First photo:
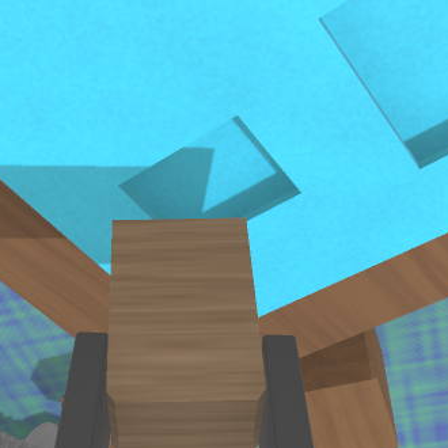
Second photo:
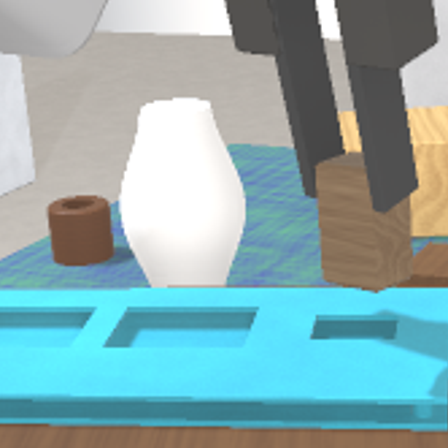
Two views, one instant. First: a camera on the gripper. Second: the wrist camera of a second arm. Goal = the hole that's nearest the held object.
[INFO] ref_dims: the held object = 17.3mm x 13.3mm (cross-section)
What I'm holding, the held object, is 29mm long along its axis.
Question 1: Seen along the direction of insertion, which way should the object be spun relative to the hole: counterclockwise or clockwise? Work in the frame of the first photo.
It should be spun counterclockwise.
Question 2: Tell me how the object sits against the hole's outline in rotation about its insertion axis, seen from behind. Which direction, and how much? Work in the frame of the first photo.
Clockwise, 37 degrees
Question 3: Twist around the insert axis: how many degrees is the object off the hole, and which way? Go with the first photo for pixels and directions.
37°, clockwise
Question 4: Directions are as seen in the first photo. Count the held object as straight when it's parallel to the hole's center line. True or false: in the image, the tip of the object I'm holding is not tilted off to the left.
False
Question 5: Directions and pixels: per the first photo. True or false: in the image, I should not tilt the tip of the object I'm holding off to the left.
True
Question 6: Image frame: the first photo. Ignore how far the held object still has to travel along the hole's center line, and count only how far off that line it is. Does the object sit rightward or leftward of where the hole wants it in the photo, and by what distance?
Leftward, 4.2 mm
